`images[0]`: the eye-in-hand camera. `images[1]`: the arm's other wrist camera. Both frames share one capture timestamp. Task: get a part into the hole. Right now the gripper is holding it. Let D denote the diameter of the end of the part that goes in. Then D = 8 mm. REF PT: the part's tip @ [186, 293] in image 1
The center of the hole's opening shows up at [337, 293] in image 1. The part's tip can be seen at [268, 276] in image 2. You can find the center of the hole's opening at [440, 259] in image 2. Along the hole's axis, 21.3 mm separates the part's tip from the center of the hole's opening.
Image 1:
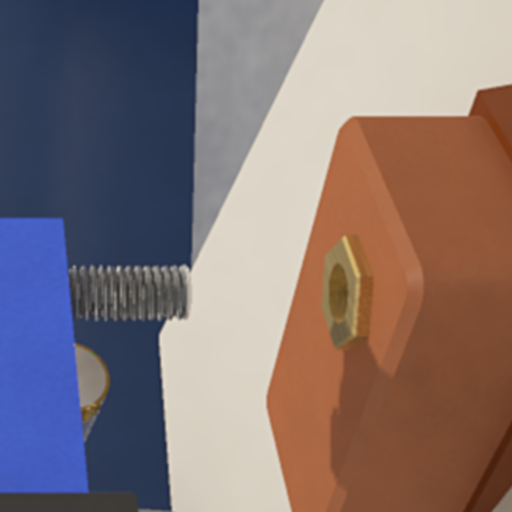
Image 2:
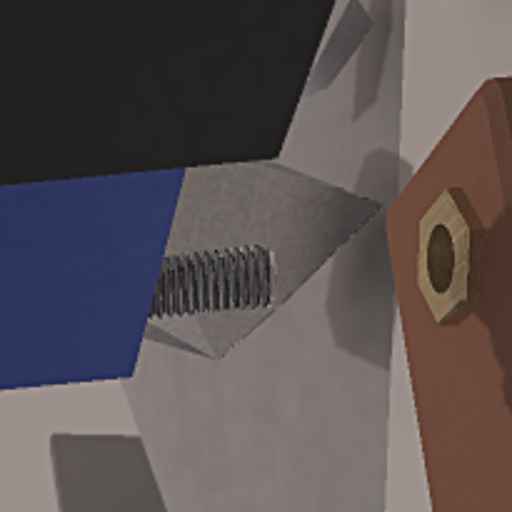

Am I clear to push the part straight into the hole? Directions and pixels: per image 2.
Yes. It's lined up and straight, so guide it straight in.

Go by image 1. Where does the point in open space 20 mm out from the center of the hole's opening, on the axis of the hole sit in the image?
[196, 293]

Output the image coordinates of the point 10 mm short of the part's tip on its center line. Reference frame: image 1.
[116, 293]

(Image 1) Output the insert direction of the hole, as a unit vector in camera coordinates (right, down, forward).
[1.00, 0.00, 0.00]

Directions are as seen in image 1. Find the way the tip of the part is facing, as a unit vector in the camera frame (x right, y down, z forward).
[1.00, 0.00, 0.00]

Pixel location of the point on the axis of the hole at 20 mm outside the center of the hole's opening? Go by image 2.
[279, 275]

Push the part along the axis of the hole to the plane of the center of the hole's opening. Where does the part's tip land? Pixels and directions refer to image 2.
[440, 259]

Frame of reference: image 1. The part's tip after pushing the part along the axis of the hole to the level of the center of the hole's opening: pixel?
[337, 293]
